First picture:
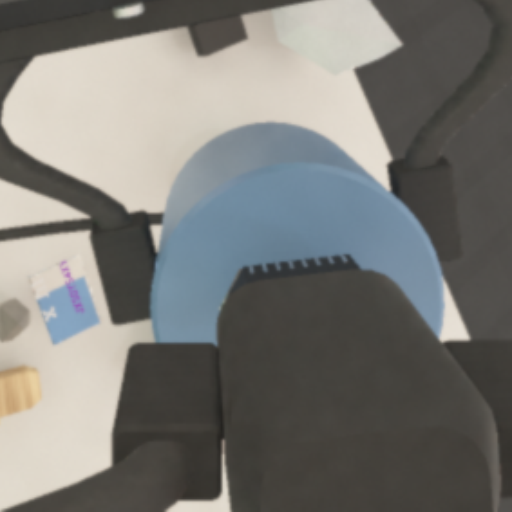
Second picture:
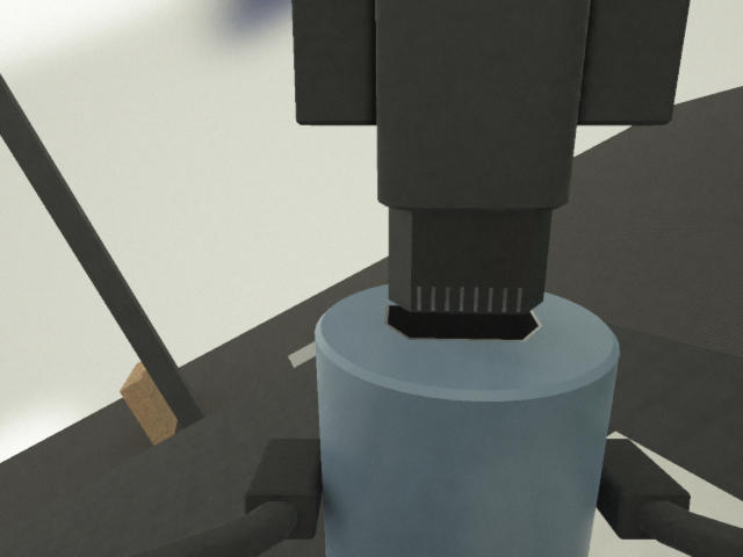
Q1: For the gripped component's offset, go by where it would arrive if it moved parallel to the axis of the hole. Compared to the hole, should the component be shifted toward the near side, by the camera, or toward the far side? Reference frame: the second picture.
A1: Toward the far side, 3 mm.
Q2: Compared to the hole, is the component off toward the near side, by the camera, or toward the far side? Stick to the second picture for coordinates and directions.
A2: Toward the near side, 3 mm.
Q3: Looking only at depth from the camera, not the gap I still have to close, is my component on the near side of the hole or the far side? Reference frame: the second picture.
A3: It's on the near side.
